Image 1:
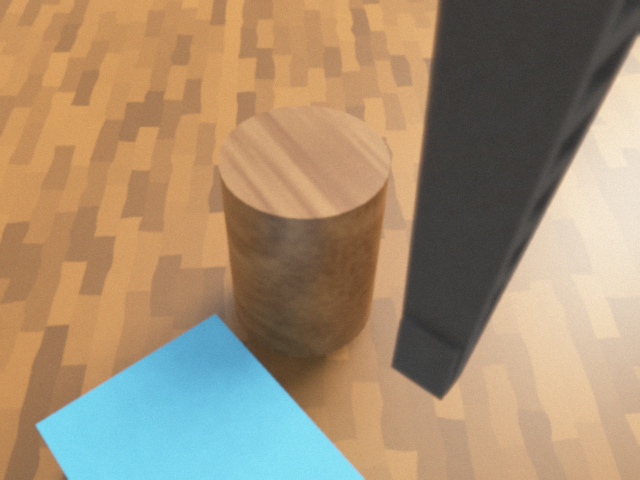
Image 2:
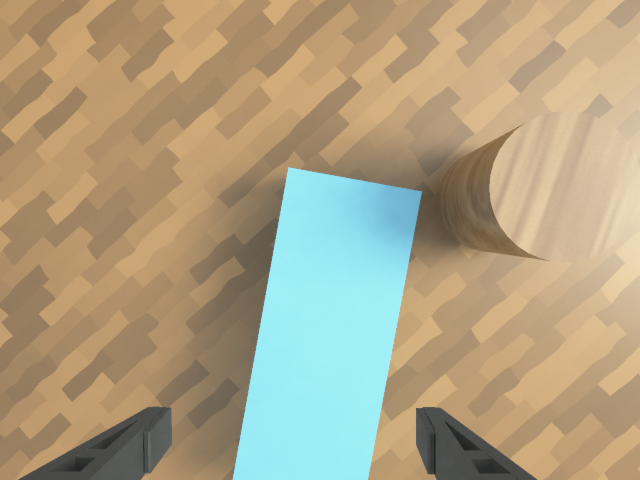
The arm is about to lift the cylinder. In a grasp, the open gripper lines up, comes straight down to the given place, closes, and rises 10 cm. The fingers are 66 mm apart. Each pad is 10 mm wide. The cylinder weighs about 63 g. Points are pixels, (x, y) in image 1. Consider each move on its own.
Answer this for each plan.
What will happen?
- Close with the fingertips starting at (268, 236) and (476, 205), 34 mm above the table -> A finger hits the cylinder on the way in.
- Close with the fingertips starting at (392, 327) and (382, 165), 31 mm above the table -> It slips out as the fingers close.
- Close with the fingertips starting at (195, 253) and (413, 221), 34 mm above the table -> It's held firmly, and lifts cleanly.
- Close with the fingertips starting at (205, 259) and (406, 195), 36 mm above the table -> It's held firmly, and lifts cleanly.
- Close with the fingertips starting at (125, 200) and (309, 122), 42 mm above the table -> The fingers miss it, and close on air.
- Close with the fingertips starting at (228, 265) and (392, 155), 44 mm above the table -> It's held firmly, and lifts cleanly.
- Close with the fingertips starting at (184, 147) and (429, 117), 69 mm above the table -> The fingers miss it, and close on air.
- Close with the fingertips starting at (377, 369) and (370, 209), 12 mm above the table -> It slips out as the fingers close.
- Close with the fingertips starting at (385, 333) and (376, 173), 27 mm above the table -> It slips out as the fingers close.
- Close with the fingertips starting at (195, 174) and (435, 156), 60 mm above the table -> It's held firmly, and lifts cleanly.
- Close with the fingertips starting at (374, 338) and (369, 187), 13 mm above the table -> It slips out as the fingers close.
